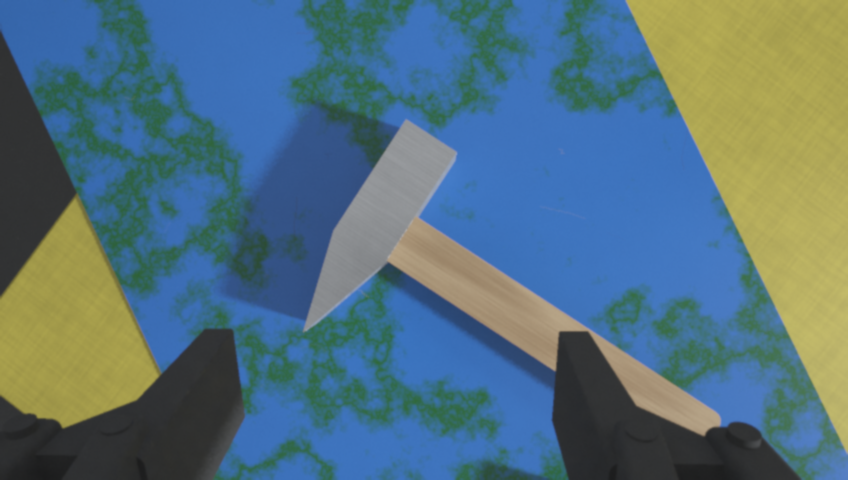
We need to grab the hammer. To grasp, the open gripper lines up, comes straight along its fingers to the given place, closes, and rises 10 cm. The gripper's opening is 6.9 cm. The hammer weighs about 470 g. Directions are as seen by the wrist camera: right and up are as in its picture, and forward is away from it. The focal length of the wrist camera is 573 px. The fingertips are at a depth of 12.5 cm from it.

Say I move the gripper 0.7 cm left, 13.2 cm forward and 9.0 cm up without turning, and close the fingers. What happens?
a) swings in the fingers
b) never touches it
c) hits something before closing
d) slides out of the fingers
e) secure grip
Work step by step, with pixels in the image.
Open fingertips: (319, 106) and (472, 105)
Their height above the table: 1.8 cm
Way in: clear.
The fingers overlap it by 1.3 cm from their tips.
They meet a corner or a slope.
That's too steep for friction to hold.
Answer: d

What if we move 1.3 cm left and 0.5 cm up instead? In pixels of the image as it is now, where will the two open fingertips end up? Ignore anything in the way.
(181, 352) and (495, 355)

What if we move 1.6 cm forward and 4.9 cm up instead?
(260, 163) and (540, 163)

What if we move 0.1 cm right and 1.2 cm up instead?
(244, 322) and (558, 324)

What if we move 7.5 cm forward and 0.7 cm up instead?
(308, 304) and (505, 305)

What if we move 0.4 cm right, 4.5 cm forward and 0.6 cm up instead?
(302, 318) and (534, 319)
